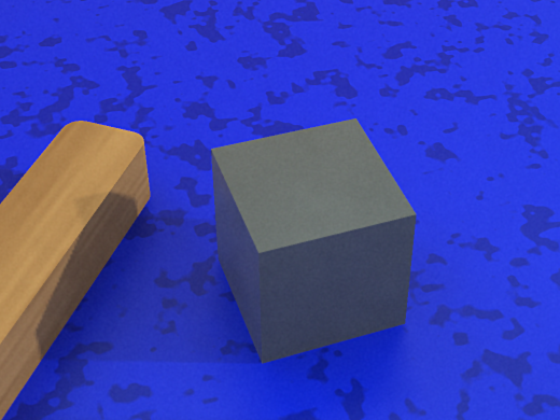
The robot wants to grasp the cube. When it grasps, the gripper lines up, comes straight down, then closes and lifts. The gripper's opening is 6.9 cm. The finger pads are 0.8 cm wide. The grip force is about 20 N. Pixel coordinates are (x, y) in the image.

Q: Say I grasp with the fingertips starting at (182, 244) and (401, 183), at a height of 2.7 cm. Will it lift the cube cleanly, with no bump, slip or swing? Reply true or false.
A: true
